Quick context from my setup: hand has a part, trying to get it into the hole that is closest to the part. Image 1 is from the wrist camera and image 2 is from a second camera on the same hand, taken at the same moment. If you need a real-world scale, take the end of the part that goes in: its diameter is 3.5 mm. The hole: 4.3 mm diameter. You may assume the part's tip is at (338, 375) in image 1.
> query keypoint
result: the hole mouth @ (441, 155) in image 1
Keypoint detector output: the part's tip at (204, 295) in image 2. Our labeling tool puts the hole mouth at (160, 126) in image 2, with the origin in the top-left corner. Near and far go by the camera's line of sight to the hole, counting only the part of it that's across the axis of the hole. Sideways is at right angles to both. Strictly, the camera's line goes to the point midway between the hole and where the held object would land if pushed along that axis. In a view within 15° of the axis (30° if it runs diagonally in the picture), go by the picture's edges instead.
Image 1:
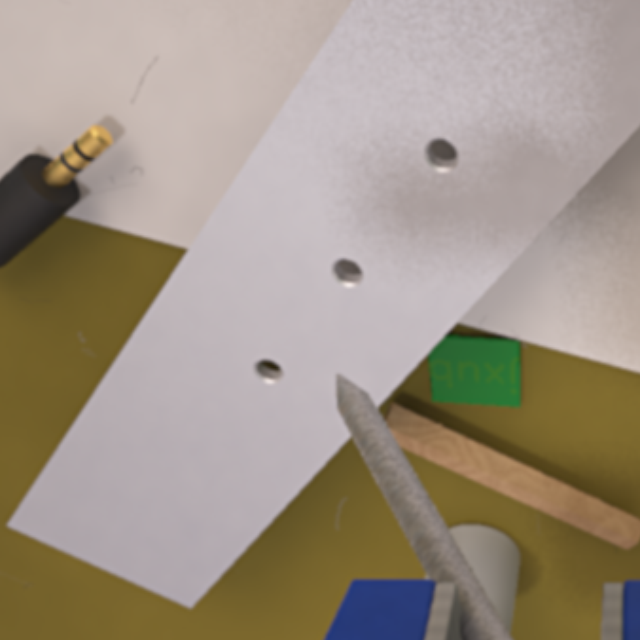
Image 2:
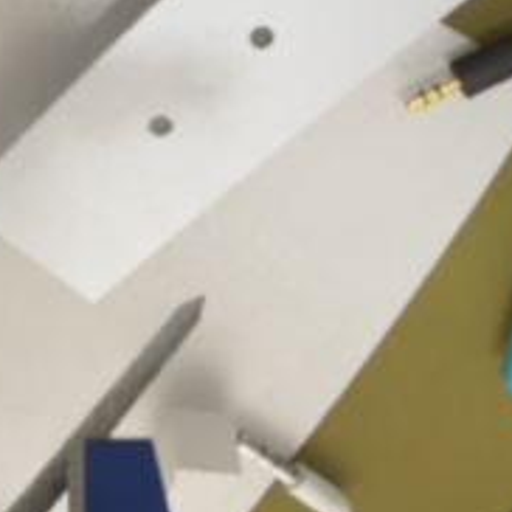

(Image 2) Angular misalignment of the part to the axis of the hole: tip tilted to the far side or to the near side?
far side
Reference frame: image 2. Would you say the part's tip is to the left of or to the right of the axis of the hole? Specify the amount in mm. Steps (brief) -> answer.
Tip at (204, 295), hole at (160, 126)
Gap along the axis ≈ 54.4 mm
Pushed straight in, it lands at (172, 126)
Its miss has a component of 11.2 px right
Scale that way ≈ 5.09 px/mm
Offset = 11.2 / 5.09 = 2.2 mm
Answer: right, 2.2 mm
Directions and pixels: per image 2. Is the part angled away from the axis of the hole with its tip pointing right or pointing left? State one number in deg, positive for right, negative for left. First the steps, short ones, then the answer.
Tip at (204, 295)
30 mm back along its center line: (91, 433)
If it were straight, that would be at (233, 467)
The difference has a component of 134.9 px left
At about 9.28 px/mm, that's 134.9 / 9.28 = 14.5 mm
Its tail end leans asin(14.5 / 30) = 29° that way, so its tip points right
Answer: 29
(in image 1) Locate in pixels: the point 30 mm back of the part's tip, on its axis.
(446, 566)
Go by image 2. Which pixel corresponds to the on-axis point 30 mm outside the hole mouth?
(173, 203)
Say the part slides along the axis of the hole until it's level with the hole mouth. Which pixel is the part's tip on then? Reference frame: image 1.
(426, 155)
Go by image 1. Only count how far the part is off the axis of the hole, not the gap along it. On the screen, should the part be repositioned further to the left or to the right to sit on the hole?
It should be repositioned further to the right.
